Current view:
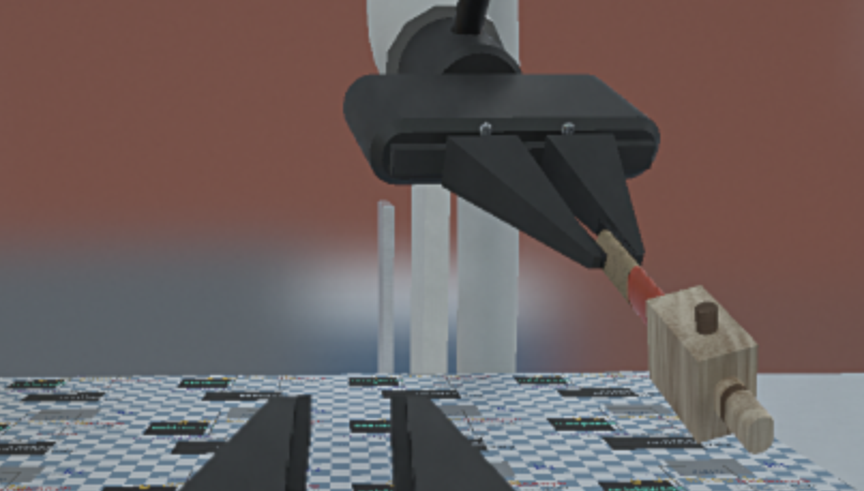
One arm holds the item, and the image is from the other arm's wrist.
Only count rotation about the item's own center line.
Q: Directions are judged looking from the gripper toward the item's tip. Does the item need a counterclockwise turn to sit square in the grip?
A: Yes

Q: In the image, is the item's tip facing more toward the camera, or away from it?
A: Toward

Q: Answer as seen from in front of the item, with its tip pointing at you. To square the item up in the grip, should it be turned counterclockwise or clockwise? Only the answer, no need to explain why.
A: Clockwise
